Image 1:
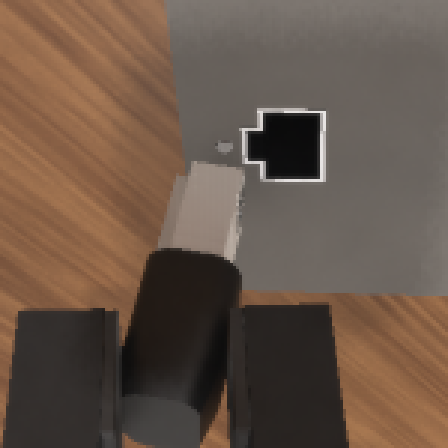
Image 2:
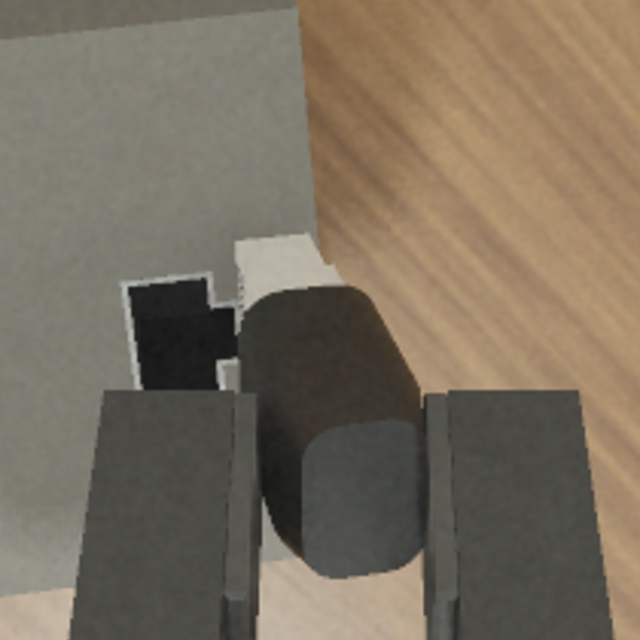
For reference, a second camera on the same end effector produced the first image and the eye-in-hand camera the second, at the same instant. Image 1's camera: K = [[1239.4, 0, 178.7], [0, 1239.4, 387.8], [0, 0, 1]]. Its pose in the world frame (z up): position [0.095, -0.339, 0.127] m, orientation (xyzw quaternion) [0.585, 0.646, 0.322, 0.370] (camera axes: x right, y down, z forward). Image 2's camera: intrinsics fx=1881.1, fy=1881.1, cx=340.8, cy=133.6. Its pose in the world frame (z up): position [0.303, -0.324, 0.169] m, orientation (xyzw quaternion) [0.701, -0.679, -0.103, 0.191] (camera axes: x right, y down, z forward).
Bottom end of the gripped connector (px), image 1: [218, 192]
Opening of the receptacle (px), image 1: [291, 146]
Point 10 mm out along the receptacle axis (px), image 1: [287, 206]
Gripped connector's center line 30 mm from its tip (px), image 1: [170, 388]
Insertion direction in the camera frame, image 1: [0.10, -0.85, 0.52]
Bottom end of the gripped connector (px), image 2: [273, 294]
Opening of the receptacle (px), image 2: [174, 339]
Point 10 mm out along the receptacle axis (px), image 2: [178, 396]
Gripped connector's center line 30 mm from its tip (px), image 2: [349, 465]
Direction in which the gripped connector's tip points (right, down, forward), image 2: [-0.23, -0.36, 0.91]
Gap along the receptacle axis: 3.3 mm
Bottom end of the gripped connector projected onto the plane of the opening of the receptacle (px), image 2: [270, 277]
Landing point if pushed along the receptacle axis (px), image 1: [220, 173]
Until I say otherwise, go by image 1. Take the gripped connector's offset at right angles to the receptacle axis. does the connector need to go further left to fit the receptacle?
no
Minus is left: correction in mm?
8.9 mm
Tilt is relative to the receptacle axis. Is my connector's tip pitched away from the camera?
No.
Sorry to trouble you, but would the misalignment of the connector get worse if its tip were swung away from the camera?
No
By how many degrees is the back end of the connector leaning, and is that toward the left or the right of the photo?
6.3°, toward the left.
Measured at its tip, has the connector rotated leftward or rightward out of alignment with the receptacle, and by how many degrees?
Rightward, 6.3°
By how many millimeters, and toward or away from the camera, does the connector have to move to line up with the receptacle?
6.2 mm toward the camera.
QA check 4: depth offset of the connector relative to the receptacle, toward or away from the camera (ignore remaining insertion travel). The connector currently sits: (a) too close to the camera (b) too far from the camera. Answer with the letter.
b
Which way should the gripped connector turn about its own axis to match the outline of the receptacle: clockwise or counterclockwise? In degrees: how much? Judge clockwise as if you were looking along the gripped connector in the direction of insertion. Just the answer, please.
Counterclockwise, 4.1°
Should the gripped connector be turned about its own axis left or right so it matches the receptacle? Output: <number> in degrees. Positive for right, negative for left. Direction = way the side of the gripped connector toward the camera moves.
-4.1
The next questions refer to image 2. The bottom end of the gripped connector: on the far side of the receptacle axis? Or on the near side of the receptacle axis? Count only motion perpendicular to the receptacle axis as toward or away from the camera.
Near side
